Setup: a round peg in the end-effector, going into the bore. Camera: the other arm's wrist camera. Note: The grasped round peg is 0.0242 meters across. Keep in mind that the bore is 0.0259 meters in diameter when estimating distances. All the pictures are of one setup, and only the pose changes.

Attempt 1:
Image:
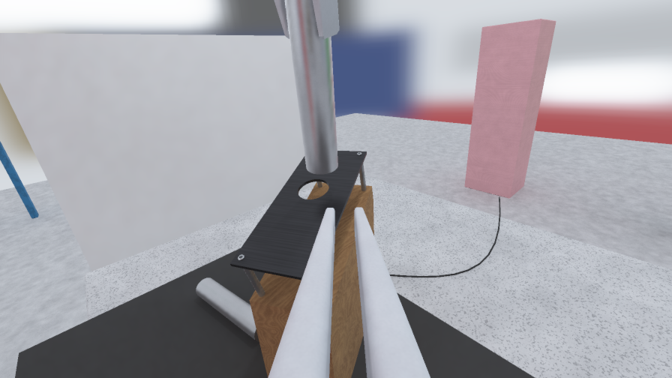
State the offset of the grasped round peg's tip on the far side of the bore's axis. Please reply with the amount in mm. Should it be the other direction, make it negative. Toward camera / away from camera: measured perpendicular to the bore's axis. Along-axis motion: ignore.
-4.3

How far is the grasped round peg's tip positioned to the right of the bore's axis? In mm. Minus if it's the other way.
11.1

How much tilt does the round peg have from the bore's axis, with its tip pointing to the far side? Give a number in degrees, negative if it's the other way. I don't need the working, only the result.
-2
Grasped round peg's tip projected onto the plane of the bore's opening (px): [327, 188]

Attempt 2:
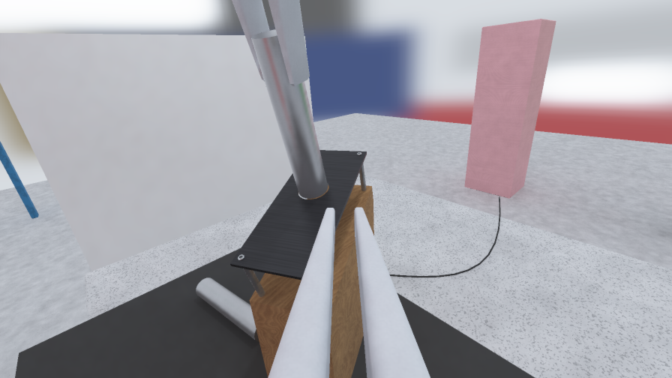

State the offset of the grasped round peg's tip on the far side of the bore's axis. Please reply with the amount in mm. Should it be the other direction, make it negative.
0.0

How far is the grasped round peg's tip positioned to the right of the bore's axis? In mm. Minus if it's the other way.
0.0

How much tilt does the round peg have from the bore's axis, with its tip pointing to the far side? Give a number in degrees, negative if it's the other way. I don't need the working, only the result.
0
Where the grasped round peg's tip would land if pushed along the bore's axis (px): [313, 188]

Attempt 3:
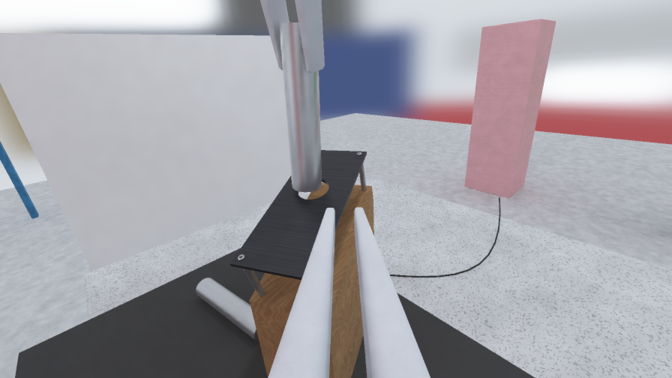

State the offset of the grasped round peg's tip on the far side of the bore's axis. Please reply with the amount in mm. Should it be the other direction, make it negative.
3.0

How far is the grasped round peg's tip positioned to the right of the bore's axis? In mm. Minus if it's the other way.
-4.0

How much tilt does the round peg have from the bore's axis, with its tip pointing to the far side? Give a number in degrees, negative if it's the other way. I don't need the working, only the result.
-9
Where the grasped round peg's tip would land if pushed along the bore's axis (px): [307, 188]

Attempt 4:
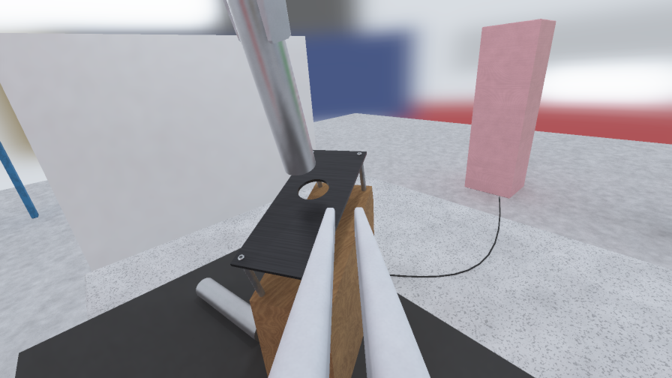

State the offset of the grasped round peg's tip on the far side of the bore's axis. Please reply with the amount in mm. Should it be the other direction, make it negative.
-0.5

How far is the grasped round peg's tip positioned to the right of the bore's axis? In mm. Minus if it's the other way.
-5.1

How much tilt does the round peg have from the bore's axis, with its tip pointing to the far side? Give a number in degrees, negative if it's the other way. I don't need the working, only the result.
2
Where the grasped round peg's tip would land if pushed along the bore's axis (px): [307, 190]

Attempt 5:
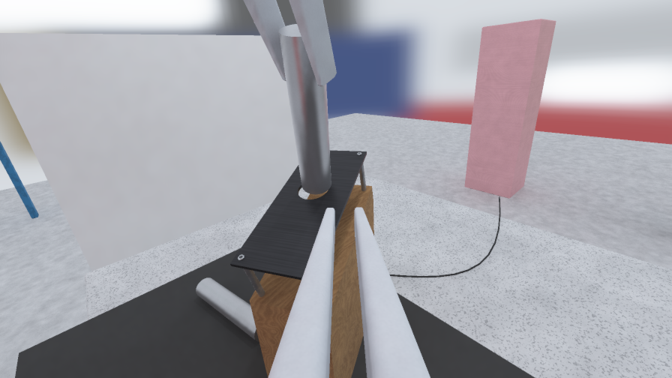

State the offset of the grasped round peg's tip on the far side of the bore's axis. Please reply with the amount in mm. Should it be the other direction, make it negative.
2.5

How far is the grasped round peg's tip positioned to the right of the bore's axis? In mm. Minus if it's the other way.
3.7

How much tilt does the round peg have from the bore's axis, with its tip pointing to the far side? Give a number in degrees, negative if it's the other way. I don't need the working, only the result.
8
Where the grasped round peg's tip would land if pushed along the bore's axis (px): [317, 185]

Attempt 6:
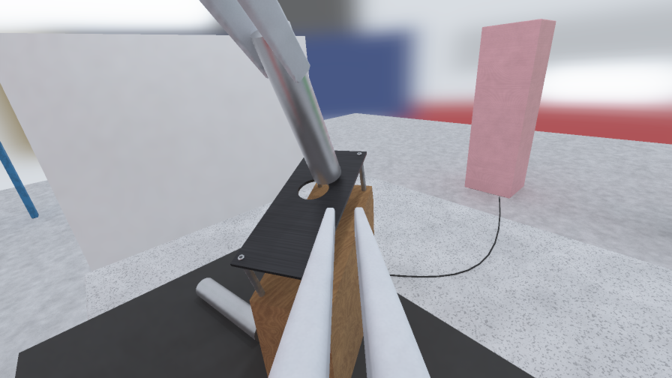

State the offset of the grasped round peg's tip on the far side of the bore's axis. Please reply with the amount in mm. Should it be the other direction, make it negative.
10.3

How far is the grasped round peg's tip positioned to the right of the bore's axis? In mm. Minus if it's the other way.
14.1

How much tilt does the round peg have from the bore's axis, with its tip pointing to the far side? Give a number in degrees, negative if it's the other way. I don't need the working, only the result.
5
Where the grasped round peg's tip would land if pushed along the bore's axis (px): [328, 177]

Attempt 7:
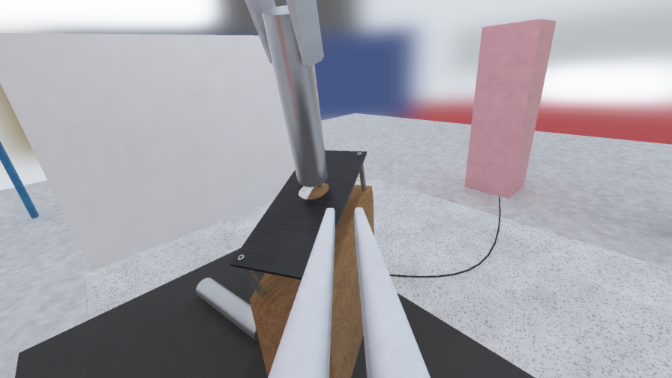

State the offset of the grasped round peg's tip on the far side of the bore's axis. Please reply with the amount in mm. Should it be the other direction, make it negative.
0.6

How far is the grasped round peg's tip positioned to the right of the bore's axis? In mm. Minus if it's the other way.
1.8

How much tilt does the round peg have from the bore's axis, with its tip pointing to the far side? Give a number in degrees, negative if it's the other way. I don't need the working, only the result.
5
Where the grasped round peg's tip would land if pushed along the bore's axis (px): [315, 187]

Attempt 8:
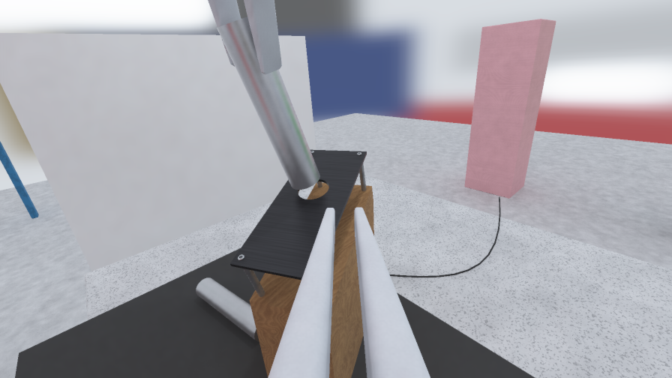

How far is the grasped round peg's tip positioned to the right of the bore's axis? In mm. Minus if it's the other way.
-4.1

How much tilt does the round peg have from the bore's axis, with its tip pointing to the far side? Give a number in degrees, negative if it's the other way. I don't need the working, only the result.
-5
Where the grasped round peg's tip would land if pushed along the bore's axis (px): [308, 189]
